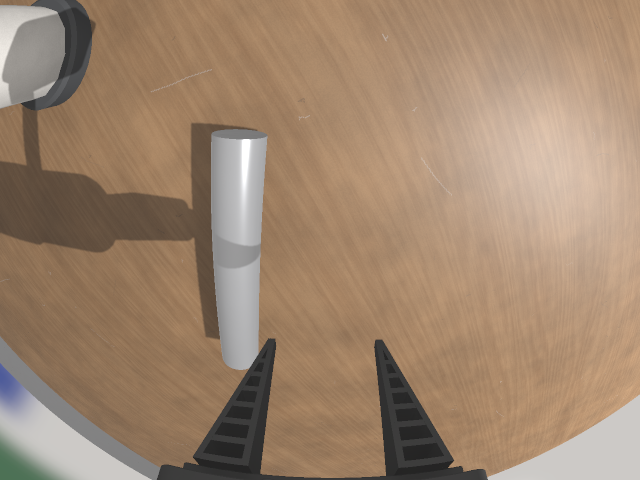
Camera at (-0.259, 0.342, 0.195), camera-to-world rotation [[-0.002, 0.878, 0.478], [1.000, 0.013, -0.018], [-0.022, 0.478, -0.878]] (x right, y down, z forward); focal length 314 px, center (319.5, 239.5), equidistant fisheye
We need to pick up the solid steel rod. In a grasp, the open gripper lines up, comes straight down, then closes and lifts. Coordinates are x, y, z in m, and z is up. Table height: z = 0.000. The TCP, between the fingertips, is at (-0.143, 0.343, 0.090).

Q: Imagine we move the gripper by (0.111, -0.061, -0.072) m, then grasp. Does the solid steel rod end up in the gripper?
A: No.
